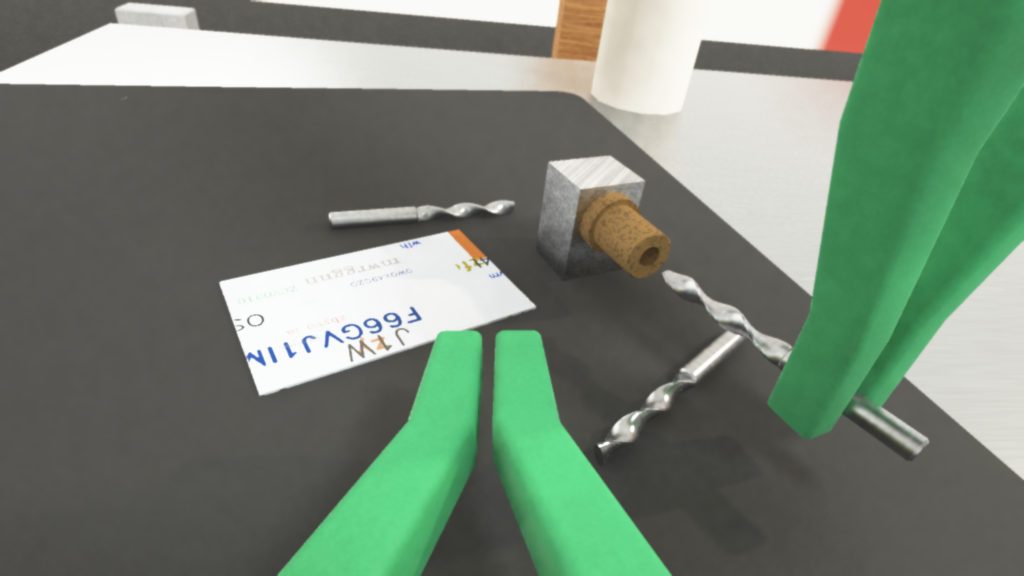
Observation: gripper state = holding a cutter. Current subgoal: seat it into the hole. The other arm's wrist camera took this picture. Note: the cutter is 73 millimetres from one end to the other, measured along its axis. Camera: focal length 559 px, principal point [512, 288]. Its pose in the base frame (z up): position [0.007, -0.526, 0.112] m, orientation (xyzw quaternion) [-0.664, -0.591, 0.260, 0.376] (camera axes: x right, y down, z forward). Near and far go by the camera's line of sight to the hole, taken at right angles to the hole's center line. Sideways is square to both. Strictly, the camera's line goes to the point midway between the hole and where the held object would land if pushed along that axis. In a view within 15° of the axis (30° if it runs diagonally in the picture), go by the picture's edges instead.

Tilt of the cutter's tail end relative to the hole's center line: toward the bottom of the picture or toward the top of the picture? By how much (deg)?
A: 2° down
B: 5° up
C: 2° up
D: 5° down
B
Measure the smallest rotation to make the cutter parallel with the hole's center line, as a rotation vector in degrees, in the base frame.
[0, 0, -8]
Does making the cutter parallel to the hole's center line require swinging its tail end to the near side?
yes
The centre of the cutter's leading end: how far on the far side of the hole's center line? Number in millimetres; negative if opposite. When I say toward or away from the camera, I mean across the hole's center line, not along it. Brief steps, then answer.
Leading end at [667, 274], hole at [649, 257]
Gap along the axis ≈ 9.8 mm
Pushed straight in, it lands at [647, 257]
Its miss has a component of 1.0 px to the near side
Scale that way ≈ 2.01 px/mm
Offset = 1.0 / 2.01 = 0.5 mm
Final answer: -0.5
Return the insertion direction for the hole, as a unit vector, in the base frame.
[-0.96, -0.27, 0.00]
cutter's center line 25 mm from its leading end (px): [735, 322]
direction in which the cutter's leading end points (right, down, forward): [-0.55, -0.53, 0.64]
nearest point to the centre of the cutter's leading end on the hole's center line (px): [669, 274]
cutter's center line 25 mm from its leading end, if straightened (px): [726, 326]
